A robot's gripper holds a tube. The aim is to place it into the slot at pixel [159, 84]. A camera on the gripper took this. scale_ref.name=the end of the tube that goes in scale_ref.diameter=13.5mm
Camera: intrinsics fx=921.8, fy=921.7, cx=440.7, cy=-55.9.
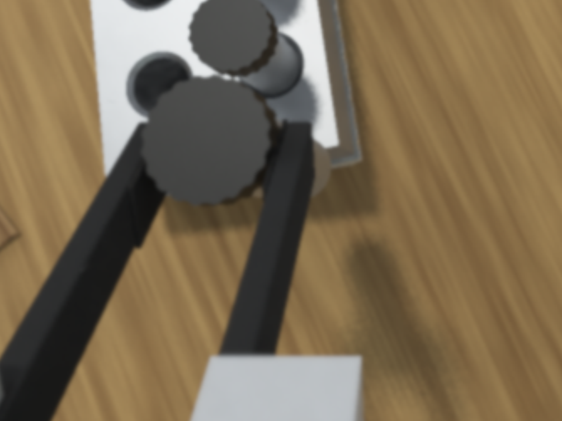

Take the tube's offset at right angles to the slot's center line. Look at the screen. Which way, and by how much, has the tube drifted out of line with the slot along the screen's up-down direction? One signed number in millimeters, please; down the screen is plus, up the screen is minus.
+21.1 mm
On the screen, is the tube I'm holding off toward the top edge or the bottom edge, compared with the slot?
bottom
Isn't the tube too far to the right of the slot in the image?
Yes
